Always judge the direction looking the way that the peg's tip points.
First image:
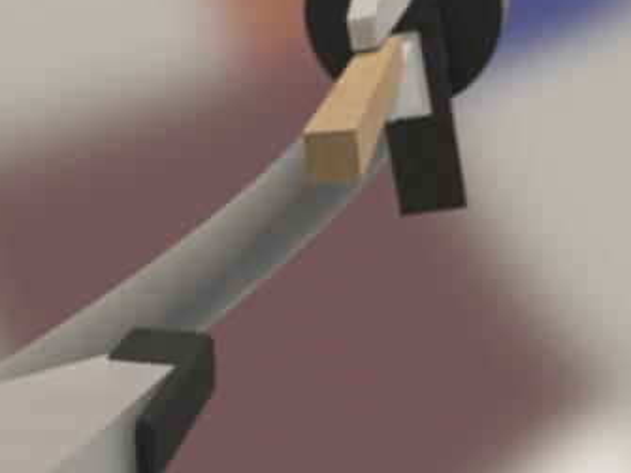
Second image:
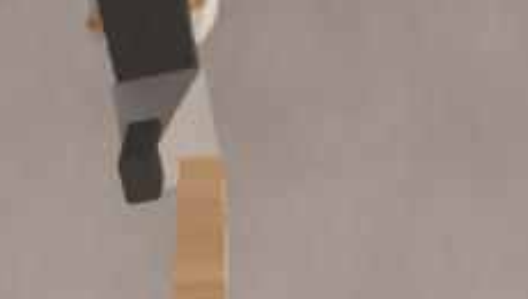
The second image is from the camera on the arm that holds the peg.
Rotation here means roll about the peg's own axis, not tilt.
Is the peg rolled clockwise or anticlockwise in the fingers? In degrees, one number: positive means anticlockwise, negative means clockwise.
4
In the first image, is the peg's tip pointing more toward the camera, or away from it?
Toward
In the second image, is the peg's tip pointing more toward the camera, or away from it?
Away
